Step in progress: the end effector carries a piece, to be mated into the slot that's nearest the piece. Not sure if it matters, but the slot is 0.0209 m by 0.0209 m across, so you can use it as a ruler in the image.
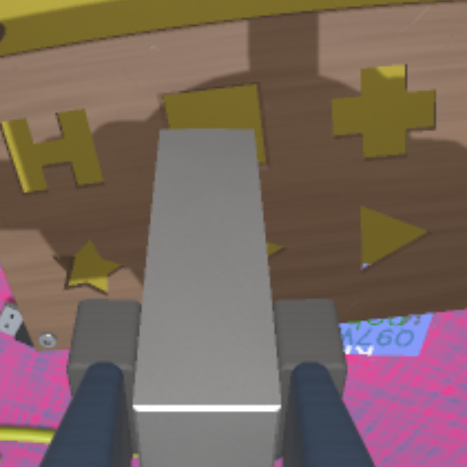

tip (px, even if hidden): (207, 167)
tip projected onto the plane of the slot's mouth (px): (207, 142)
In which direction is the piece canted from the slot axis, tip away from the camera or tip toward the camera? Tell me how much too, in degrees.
0°
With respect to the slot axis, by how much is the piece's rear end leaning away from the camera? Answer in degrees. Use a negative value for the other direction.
0
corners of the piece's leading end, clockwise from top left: (162, 130), (251, 130), (248, 202), (165, 202)
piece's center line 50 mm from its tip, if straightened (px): (204, 329)
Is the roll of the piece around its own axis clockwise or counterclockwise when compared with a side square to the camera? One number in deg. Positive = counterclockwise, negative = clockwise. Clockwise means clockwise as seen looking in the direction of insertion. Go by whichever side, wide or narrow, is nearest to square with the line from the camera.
0
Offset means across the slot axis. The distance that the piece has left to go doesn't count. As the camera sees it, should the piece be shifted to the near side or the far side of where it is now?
the near side
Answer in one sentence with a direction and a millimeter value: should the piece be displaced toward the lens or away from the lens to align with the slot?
It should be displaced 2.5 mm toward the lens.
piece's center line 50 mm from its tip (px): (207, 329)
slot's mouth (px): (215, 132)
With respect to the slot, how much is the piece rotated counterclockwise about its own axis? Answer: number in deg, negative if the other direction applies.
-8
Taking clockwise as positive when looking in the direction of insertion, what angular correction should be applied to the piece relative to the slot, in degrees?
-8°
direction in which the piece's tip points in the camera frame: [0.00, -0.63, 0.77]
